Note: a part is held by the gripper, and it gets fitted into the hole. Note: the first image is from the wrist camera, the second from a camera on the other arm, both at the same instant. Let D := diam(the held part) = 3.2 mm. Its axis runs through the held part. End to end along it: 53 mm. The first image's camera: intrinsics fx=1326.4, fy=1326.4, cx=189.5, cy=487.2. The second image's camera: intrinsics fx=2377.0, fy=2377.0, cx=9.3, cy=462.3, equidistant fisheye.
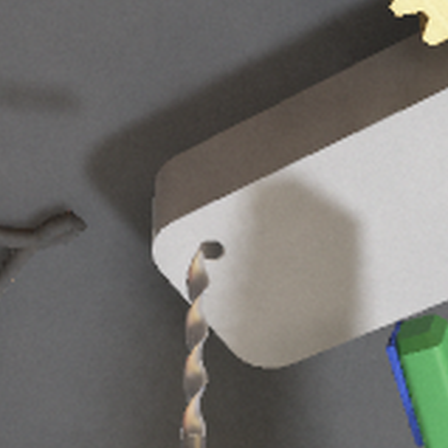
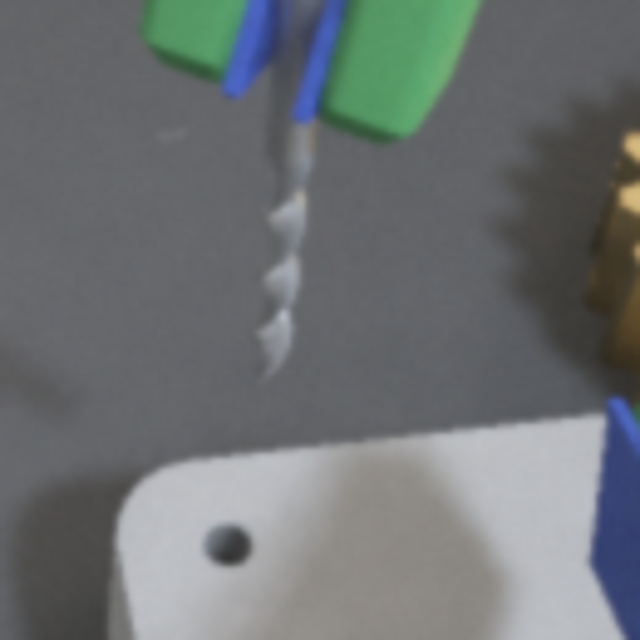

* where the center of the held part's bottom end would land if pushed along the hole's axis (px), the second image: (251, 444)
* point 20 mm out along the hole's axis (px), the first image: (210, 351)
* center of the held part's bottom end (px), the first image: (198, 258)
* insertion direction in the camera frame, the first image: [0.01, -0.80, 0.60]

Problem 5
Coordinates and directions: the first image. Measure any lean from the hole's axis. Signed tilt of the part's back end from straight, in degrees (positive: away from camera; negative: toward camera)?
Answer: +7°

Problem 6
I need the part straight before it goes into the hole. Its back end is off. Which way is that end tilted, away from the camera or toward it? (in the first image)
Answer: Away from the camera.
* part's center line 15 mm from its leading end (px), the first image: (196, 347)
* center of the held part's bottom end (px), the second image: (266, 363)
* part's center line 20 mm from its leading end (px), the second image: (281, 223)
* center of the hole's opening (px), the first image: (210, 251)
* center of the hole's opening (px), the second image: (227, 543)
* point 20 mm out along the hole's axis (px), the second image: (255, 401)
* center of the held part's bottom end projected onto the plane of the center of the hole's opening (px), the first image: (199, 202)

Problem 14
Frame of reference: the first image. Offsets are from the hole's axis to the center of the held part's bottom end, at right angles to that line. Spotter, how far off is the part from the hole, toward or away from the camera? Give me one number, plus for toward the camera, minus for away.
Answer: +9.1 mm

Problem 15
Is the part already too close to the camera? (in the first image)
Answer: Yes
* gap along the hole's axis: 11.3 mm

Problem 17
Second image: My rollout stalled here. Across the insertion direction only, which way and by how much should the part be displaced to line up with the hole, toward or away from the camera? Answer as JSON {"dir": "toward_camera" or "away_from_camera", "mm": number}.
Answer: {"dir": "toward_camera", "mm": 9.3}
